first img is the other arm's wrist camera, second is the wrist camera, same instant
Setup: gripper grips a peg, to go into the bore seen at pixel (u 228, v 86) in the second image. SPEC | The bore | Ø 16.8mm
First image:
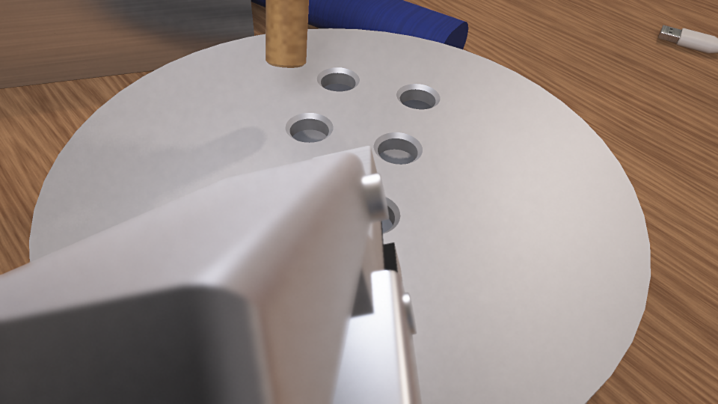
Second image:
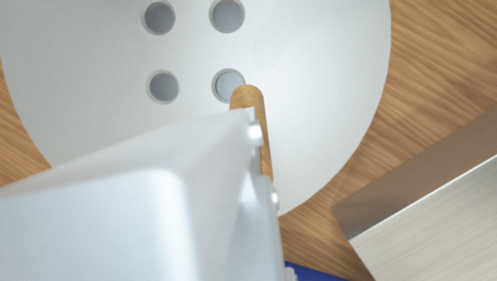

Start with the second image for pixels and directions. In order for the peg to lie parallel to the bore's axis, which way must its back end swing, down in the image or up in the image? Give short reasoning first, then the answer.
Tip at [247, 99]
10 mm back along its center line: [247, 107]
If it were straight, that would be at [245, 100]
The difference has a component of 7.4 px down in the image
At about 2.17 px/mm, that's 7.4 / 2.17 = 3.4 mm
Its back end leans asin(3.4 / 10) = 20° that way, so its tip points up in the image
=> up
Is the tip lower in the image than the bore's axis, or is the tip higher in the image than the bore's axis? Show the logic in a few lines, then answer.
Tip at [247, 99], bore at [228, 86]
Gap along the axis ≈ 23.8 mm
Pushed straight in, it lands at [250, 98]
Its miss has a component of 11.9 px down in the image
Scale that way ≈ 1.76 px/mm
Offset = 11.9 / 1.76 = 6.8 mm
=> lower
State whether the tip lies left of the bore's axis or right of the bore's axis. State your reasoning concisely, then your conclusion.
Tip at [247, 99], bore at [228, 86]
Gap along the axis ≈ 23.8 mm
Pushed straight in, it lands at [250, 98]
Its miss has a component of 21.5 px right
Scale that way ≈ 1.73 px/mm
Offset = 21.5 / 1.73 = 12.4 mm
=> right
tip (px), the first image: [285, 64]
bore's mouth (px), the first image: [309, 127]
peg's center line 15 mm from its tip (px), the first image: [286, 25]
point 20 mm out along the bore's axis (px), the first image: [308, 87]
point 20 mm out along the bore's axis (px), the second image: [223, 85]
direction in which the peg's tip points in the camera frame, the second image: [0.00, -0.50, 0.87]
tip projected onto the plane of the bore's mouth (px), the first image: [288, 111]
